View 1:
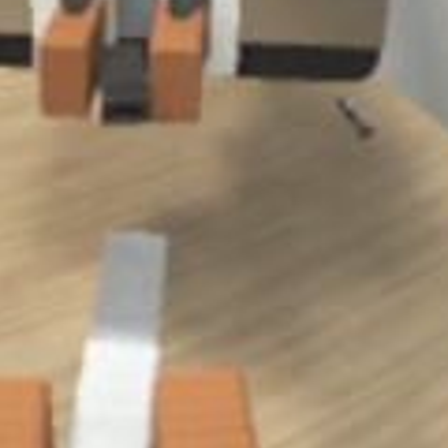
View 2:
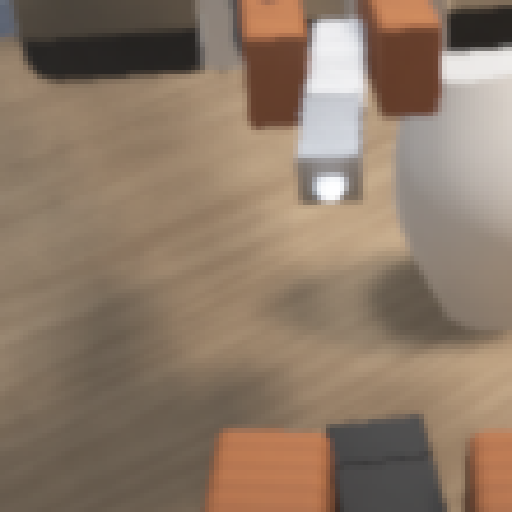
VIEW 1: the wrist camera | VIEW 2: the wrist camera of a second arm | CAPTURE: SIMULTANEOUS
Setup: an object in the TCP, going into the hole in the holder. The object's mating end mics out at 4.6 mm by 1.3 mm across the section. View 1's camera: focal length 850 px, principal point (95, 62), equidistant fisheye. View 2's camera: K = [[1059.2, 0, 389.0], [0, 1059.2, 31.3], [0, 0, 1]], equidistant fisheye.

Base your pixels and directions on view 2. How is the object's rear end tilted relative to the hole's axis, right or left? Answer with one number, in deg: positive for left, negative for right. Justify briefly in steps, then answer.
Tip at (328, 200)
50 mm back along its center line: (338, 39)
If it were straight, that would be at (297, 37)
The difference has a component of 40.1 px right
At about 5.95 px/mm, that's 40.1 / 5.95 = 6.7 mm
Its rear end leans asin(6.7 / 50) = 8° that way, so its tip points left
Answer: -8
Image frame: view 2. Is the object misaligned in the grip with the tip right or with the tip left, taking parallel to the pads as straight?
Left
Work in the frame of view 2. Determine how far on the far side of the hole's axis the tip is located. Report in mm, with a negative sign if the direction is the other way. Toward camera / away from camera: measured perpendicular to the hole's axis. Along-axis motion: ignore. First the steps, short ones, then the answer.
View 2: tip at (328, 200), hole at (373, 437)
View 1: tip at (138, 232), hole at (126, 111)
Let g be the gap along the axis, d the offset away from view 2's camera, and s the offset to the right in view 2
s ≈ 0.3 mm
In view 2 it looks 30.3 mm out along the axis: 0.73 g - 0.69 d = 30.3
In view 1 it looks 17.6 mm out along the axis: 0.49 g + 0.85 d - 0.18 s = 17.6
Solving: g = 39.6 mm, d = -2.0 mm
Answer: -2.0
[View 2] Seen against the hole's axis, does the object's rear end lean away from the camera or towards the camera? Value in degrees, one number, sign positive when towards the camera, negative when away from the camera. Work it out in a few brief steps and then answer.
Tip at (328, 200)
50 mm back along its center line: (338, 39)
If it were straight, that would be at (297, 37)
The difference has a component of 8.1 px away from the camera
At about 5.4 px/mm, that's 8.1 / 5.4 = 1.5 mm
Its rear end leans asin(1.5 / 50) = 2° that way, so its tip points towards the camera
Answer: -2
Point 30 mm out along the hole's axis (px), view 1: (135, 206)
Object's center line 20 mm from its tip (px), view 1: (126, 329)
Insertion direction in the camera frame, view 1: [-0.02, -0.44, 0.90]
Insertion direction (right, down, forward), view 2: [0.16, 0.41, -0.90]
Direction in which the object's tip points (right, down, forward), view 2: [0.02, 0.40, -0.92]
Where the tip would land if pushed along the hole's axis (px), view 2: (374, 422)
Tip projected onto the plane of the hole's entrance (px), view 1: (125, 101)
